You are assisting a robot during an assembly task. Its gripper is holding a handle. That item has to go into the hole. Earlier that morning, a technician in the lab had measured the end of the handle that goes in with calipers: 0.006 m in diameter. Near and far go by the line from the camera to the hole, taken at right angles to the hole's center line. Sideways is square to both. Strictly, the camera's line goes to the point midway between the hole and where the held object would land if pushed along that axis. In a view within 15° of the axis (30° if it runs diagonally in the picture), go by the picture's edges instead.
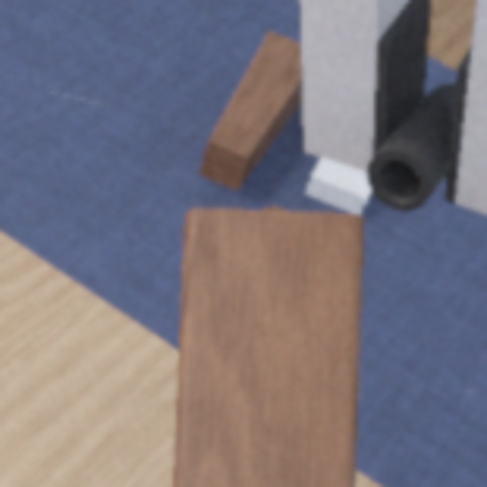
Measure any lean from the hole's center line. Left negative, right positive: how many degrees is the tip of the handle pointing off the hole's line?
-25°

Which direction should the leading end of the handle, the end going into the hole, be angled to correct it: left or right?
right

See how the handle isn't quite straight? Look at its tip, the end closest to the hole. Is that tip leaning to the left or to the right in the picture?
Left

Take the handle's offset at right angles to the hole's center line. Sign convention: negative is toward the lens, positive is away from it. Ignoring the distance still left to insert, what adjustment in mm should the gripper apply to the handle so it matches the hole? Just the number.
-14.1

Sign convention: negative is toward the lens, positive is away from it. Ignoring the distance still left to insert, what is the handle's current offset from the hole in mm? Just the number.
14.1

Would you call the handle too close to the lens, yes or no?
No

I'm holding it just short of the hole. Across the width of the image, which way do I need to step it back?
To the right.

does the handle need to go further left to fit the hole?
no
